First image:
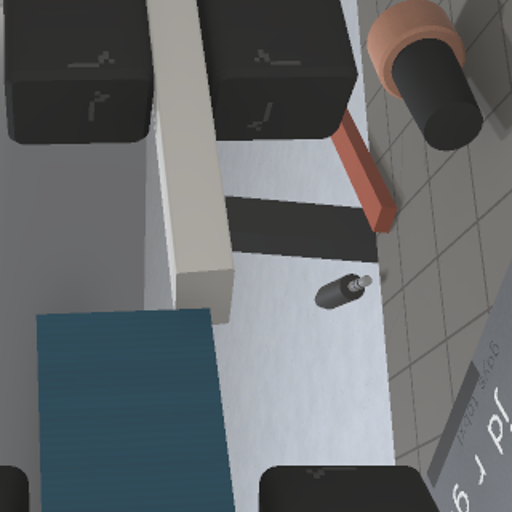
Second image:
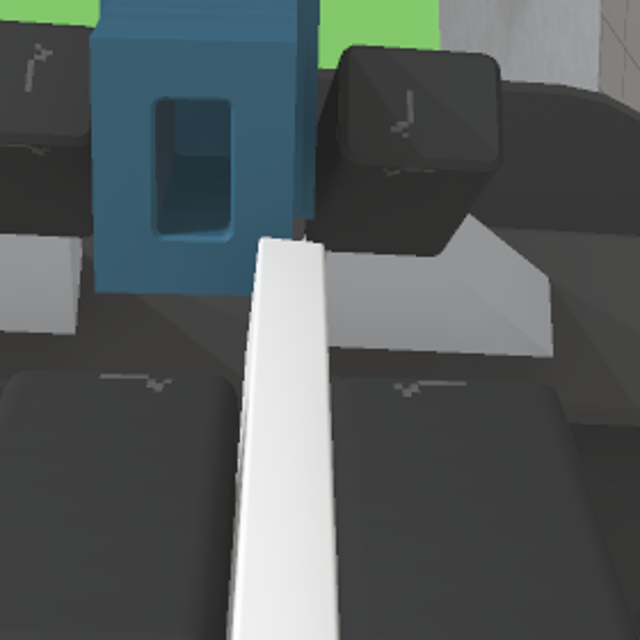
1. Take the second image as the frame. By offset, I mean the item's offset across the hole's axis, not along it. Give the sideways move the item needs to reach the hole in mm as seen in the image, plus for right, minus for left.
-5.9 mm
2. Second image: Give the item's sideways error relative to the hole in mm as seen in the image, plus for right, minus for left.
+5.9 mm
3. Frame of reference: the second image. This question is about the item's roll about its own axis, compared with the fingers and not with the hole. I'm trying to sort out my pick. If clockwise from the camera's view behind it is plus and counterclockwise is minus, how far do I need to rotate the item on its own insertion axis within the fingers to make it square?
-5.3°
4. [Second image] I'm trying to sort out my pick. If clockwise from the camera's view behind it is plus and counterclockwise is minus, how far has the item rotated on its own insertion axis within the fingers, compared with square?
5.3°
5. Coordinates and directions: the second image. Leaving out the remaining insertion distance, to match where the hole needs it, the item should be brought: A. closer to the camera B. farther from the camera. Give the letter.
A
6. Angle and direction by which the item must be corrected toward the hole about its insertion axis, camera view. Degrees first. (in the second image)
5.3° counterclockwise
